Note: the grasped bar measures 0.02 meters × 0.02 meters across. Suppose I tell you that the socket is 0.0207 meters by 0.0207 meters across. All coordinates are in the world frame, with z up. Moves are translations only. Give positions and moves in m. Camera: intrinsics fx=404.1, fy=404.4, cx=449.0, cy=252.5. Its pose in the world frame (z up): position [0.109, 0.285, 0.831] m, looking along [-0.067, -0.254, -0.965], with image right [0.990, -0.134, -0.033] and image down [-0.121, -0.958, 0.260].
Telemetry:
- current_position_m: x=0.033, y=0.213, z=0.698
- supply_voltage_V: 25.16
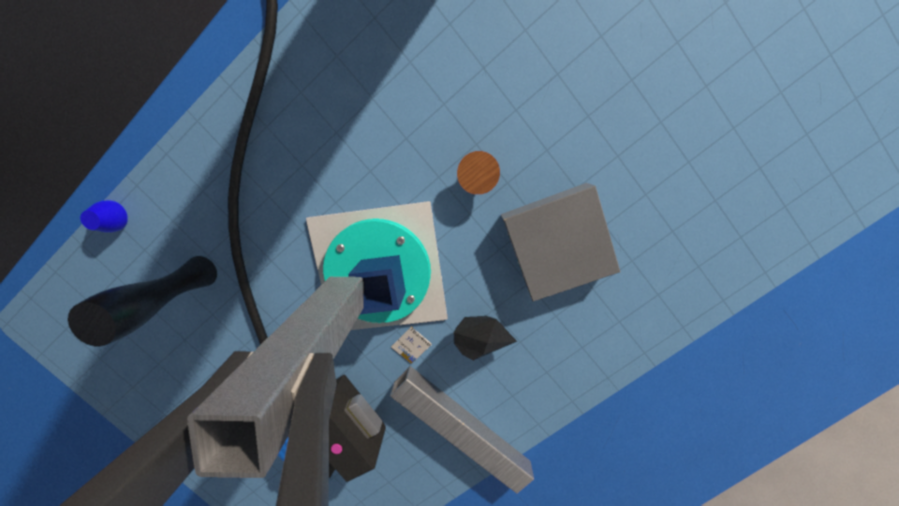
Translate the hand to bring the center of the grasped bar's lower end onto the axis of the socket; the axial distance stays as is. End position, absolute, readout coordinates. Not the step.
x=0.045, y=0.207, z=0.698
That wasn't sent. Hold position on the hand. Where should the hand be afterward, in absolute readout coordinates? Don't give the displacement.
x=0.033, y=0.213, z=0.698
